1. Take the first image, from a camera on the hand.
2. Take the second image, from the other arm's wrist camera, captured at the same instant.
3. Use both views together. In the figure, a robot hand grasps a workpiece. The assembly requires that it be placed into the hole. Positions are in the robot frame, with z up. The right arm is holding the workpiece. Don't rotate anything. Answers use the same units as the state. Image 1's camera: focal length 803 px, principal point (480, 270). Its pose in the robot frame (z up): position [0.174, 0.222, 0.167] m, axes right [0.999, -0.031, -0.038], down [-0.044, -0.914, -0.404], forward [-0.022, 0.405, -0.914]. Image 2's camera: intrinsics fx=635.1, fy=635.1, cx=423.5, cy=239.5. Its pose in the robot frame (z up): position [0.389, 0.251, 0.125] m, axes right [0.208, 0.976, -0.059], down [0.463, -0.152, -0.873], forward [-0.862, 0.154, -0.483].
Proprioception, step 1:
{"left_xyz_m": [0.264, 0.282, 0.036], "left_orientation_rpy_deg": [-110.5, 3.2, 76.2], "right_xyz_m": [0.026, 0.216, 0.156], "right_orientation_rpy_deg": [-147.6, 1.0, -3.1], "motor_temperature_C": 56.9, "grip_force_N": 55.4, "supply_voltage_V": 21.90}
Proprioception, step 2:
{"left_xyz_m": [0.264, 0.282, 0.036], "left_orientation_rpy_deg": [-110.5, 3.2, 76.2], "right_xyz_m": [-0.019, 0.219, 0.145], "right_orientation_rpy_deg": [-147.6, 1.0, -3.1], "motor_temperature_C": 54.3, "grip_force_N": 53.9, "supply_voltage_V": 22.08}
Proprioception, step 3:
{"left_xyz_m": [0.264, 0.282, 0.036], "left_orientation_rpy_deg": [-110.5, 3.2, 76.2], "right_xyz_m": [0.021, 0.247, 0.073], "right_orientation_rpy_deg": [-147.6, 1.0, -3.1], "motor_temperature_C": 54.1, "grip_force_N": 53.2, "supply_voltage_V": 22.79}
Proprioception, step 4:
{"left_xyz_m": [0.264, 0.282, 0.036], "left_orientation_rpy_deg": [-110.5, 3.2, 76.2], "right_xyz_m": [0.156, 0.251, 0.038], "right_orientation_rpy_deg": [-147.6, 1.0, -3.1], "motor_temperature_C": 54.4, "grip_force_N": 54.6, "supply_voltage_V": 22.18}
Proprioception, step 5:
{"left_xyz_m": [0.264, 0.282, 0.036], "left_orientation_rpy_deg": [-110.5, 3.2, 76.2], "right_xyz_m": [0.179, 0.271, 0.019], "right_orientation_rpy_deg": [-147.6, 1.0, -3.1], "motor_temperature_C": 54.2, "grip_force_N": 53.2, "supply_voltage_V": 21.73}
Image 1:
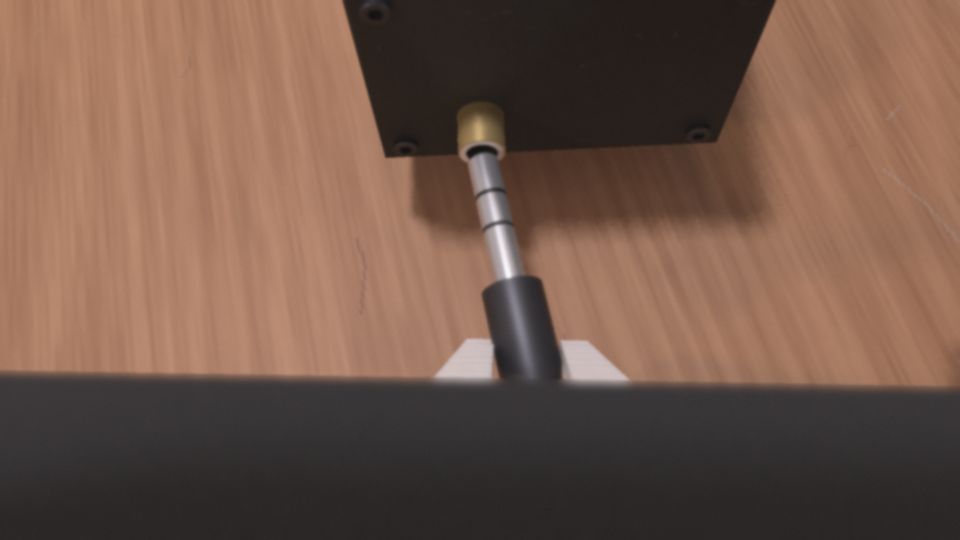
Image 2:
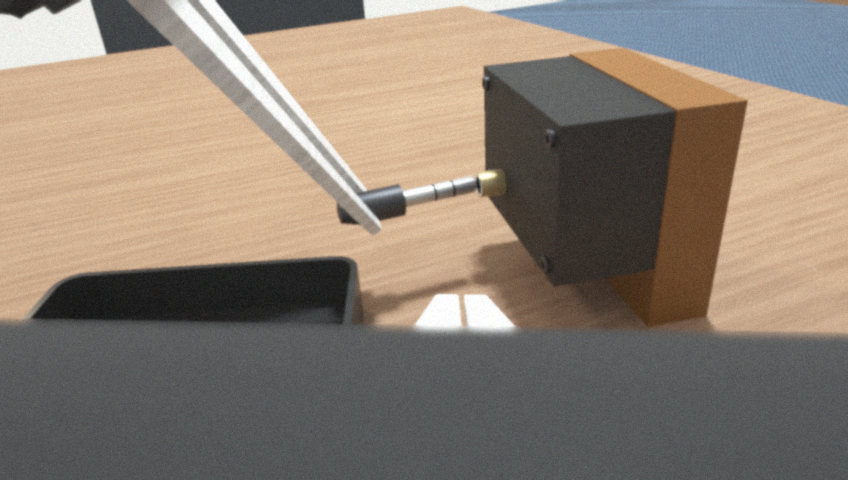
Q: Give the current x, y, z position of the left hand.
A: [0.264, 0.282, 0.036]
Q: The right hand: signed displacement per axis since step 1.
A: [0.153, 0.055, -0.137]
